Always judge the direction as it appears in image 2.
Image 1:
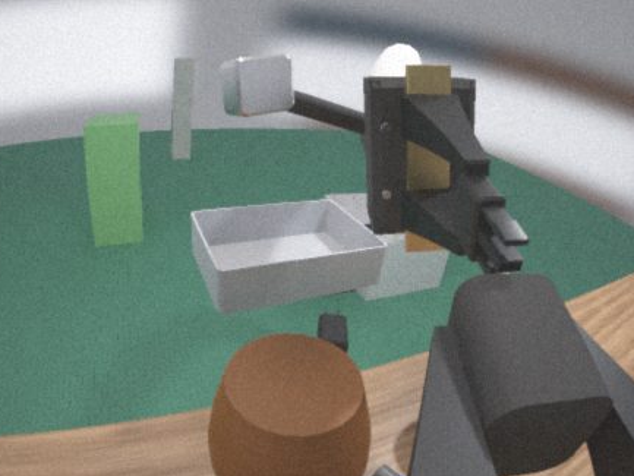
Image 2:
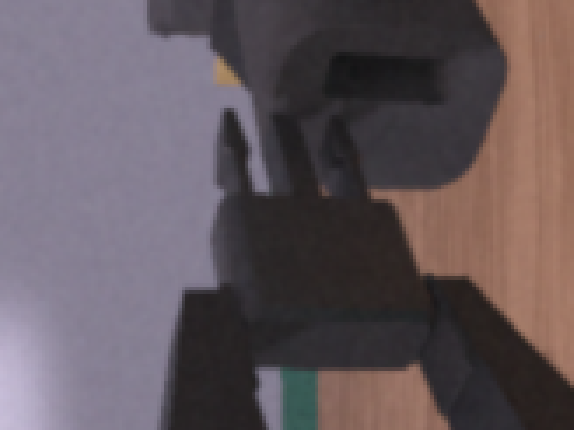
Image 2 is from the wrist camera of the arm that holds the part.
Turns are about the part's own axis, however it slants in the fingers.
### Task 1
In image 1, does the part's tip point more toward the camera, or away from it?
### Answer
toward

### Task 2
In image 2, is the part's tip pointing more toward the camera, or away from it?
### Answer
away

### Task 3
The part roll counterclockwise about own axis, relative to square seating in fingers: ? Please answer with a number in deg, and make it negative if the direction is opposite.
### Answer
0
